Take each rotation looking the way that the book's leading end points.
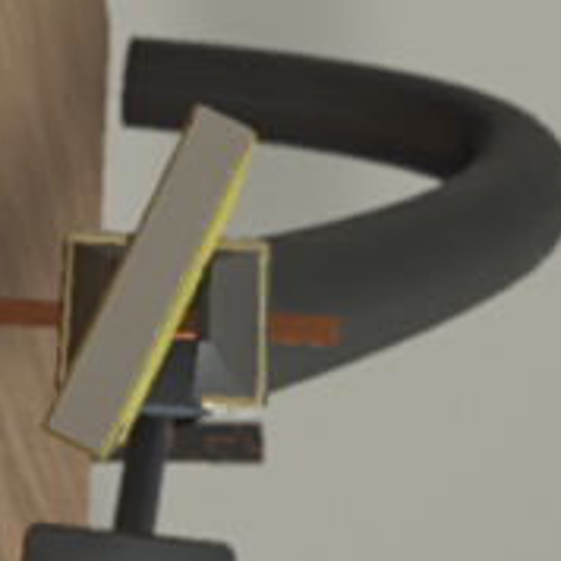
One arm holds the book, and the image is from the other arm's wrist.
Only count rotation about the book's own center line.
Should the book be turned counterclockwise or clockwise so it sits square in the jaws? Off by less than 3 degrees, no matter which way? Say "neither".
clockwise
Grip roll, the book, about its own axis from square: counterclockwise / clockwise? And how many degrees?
counterclockwise, 23.0 degrees
